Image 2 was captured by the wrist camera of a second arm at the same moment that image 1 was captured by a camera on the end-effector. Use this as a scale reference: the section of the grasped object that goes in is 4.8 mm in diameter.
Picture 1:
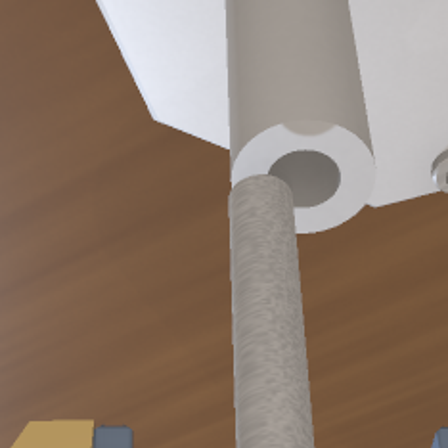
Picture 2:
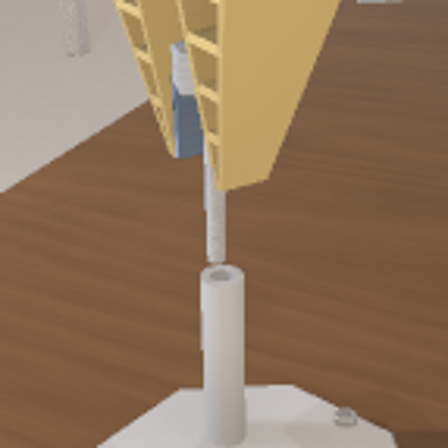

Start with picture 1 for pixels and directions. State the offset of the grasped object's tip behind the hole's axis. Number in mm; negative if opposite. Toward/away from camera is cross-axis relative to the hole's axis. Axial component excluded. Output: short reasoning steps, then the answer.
Picture 1: tip at (260, 199), hole at (303, 179)
Picture 2: tip at (216, 258), hole at (221, 275)
Let g be the gap along the axis, d the offset away from picture 1's camera, and s the offset to the right in picture 1
s ≈ -3.3 mm
In picture 1 it looks 1.1 mm out along the axis: 0.64 g + 0.76 d + 0.02 s = 1.1
In picture 2 it looks 4.3 mm out along the axis: 0.86 g - 0.29 d - 0.41 s = 4.3
Solving: g = 3.1 mm, d = -1.1 mm
So: -1.1
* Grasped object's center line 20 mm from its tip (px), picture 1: (273, 412)
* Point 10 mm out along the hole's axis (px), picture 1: (312, 271)
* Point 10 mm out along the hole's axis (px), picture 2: (220, 241)
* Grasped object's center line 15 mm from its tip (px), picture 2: (215, 206)
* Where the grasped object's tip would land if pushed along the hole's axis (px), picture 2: (217, 269)
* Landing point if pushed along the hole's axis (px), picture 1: (259, 172)
